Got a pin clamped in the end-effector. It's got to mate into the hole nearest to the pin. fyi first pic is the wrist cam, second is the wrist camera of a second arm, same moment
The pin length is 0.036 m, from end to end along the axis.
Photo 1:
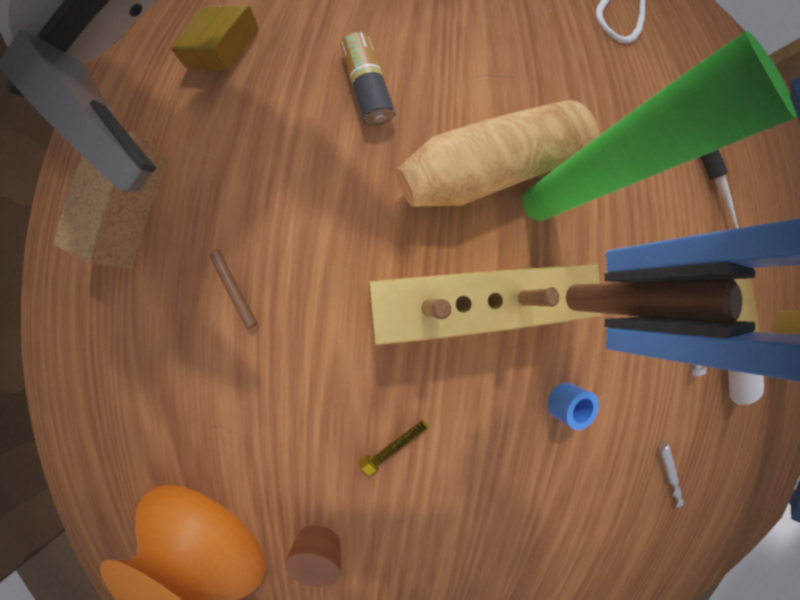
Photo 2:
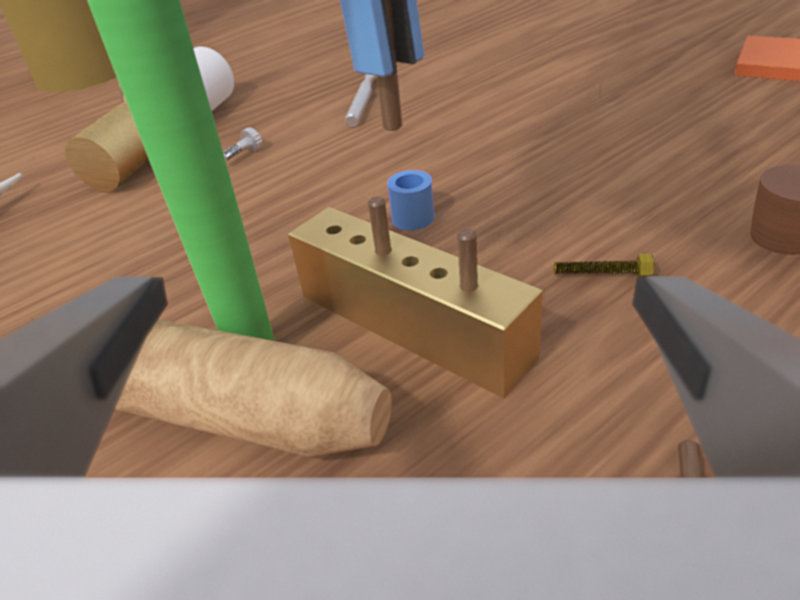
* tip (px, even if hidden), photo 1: (574, 297)
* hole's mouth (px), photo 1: (495, 300)
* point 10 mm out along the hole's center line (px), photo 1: (507, 301)
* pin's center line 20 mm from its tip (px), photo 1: (645, 299)
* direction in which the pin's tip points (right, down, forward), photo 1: [-0.09, -0.02, 1.00]
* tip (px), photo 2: (392, 128)
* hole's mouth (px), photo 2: (410, 261)
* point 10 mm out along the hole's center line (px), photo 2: (407, 235)
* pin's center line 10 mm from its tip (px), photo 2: (389, 91)
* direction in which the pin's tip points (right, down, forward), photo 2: [0.09, 0.78, 0.62]
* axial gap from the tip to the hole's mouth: 45.2 mm
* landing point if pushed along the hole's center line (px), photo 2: (408, 262)
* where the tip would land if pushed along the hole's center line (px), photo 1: (495, 298)
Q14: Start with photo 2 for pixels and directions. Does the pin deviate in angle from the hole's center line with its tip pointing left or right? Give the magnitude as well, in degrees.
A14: 0.4 degrees left
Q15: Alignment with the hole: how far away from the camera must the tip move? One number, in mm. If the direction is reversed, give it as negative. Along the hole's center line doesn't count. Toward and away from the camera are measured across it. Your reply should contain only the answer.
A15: 0.5
